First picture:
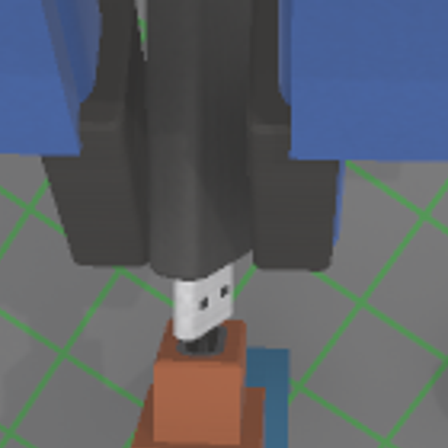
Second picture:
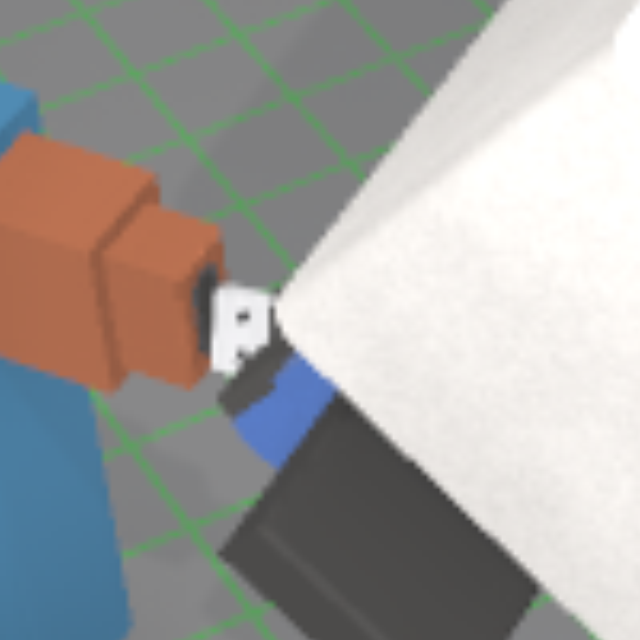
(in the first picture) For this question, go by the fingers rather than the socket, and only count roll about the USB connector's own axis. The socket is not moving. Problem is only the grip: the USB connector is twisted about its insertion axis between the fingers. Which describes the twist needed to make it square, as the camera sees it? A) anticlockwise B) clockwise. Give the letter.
A
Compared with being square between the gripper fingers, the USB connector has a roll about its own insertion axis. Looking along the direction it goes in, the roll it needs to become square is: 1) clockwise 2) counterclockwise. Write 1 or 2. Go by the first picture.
2
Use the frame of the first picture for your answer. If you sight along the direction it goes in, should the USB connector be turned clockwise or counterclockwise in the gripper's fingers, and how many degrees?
Counterclockwise, 29 degrees
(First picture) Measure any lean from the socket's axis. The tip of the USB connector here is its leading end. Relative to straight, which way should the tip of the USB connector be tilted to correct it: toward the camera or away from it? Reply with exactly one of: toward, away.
toward
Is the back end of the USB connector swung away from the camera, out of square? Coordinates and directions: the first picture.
No
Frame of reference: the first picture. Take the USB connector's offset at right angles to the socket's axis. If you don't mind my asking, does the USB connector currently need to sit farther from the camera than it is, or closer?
closer
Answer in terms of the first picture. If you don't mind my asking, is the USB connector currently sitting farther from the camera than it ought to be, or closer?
farther
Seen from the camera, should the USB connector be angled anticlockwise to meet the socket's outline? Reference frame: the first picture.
Yes
